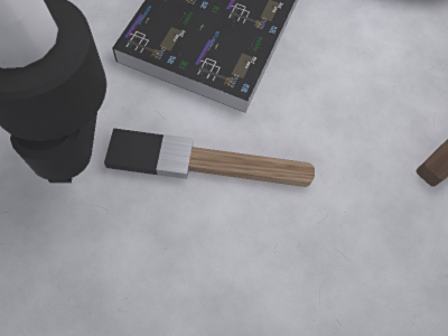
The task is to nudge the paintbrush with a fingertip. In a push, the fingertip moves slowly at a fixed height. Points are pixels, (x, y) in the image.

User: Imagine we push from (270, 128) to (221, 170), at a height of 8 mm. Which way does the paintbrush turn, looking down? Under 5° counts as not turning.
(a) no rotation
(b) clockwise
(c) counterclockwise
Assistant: b
